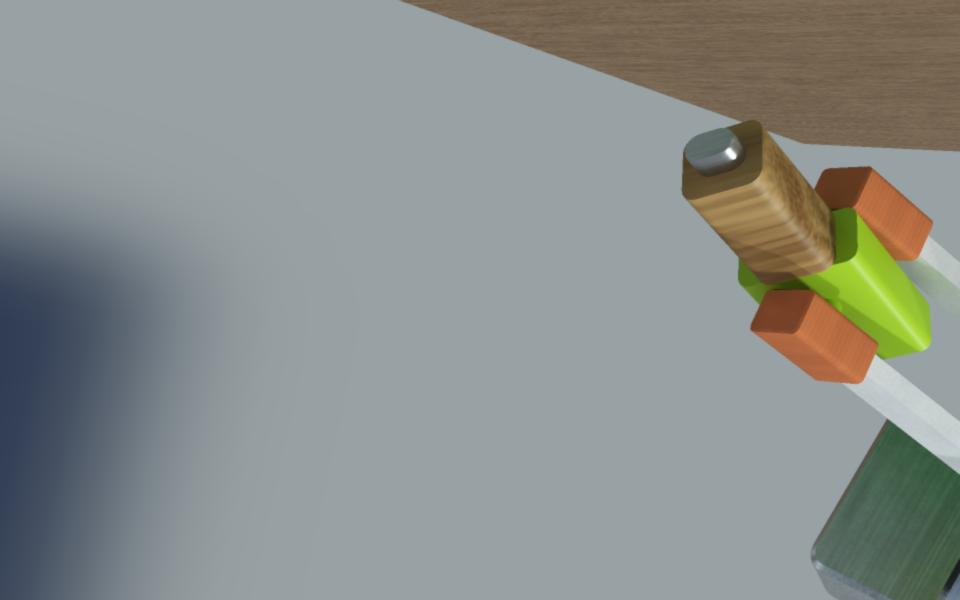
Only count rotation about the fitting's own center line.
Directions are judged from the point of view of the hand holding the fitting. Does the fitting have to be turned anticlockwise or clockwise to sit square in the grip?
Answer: anticlockwise
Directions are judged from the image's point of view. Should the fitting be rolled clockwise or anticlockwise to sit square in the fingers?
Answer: clockwise
